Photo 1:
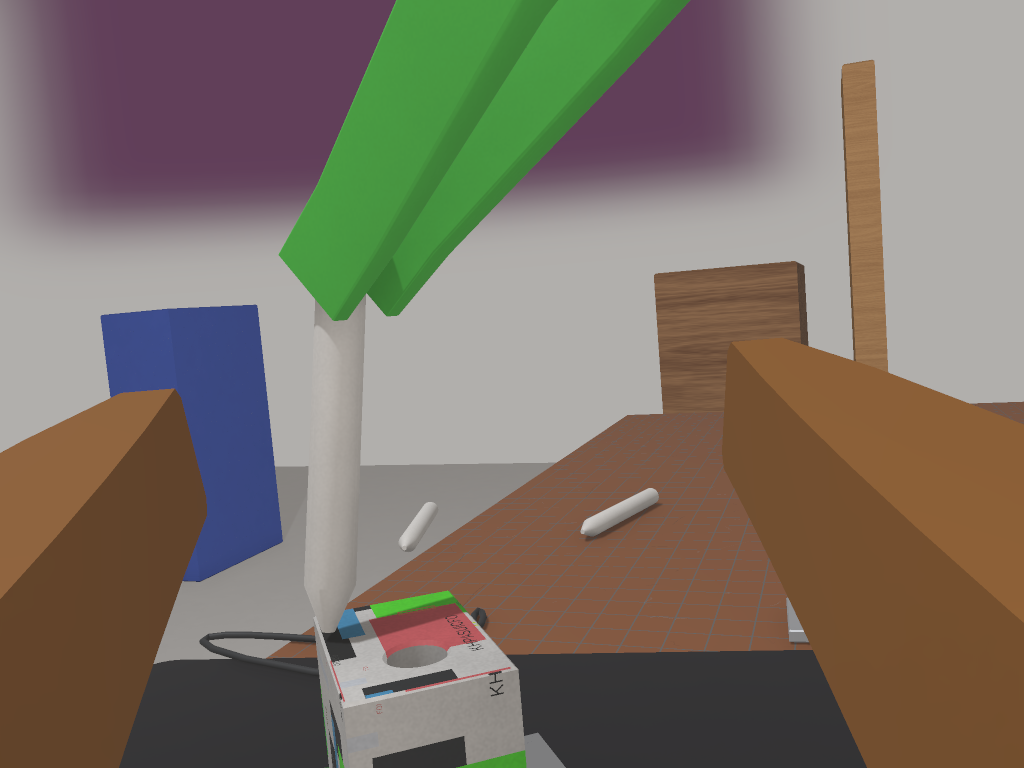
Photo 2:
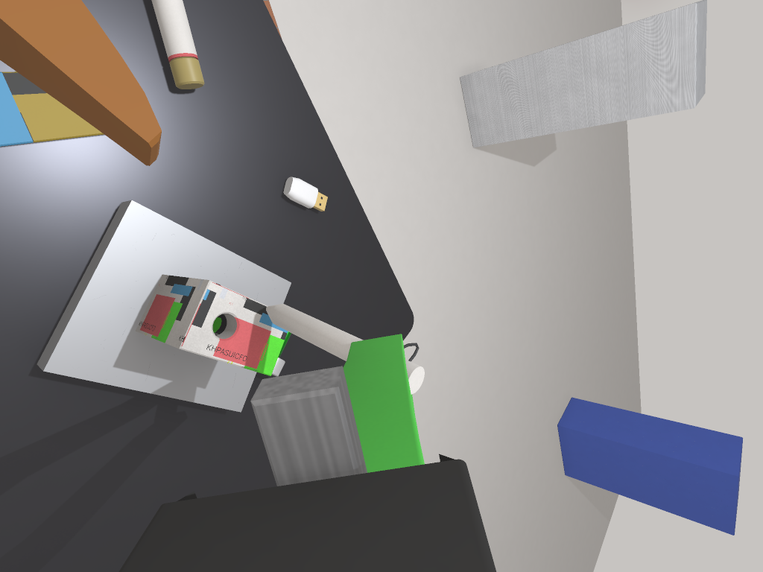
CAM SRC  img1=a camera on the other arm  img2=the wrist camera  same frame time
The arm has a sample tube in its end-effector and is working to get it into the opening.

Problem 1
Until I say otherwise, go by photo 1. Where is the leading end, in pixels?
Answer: x=328, y=631

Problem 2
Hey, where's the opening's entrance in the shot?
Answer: x=416, y=653

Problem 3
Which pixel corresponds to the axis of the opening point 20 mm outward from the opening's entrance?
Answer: x=407, y=558

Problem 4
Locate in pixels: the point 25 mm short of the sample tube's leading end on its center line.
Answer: x=332, y=515

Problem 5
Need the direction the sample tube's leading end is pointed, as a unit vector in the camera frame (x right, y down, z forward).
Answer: [-0.02, 1.00, -0.09]

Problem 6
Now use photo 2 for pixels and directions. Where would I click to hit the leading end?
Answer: x=268, y=308

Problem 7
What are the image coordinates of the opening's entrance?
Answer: x=225, y=326

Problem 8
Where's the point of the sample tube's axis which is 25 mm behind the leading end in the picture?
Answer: x=298, y=323

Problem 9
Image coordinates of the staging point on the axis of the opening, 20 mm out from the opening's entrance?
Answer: x=247, y=332

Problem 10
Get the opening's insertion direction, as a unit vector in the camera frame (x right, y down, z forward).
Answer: [-0.74, -0.06, 0.67]

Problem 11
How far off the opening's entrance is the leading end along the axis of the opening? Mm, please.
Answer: 2 mm

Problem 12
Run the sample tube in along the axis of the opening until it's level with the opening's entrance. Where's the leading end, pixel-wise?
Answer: x=266, y=308

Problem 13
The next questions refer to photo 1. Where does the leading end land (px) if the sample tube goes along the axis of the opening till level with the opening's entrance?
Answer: x=329, y=640

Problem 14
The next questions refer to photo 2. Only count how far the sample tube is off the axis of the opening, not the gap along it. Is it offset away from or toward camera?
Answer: Away

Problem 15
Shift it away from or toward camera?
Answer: Toward

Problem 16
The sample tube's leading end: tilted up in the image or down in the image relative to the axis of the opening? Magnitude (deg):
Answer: 9.7° up

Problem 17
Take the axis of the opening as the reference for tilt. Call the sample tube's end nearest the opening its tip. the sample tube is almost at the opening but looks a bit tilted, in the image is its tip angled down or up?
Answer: its tip is angled up.

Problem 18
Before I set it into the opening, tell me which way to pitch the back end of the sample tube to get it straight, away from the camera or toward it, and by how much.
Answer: Toward the camera by 6.4°

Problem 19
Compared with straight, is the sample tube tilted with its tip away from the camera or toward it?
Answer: It's tilted with its tip toward the camera.

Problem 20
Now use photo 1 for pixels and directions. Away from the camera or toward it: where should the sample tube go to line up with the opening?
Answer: Toward it

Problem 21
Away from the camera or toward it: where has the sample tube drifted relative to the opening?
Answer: Away from it
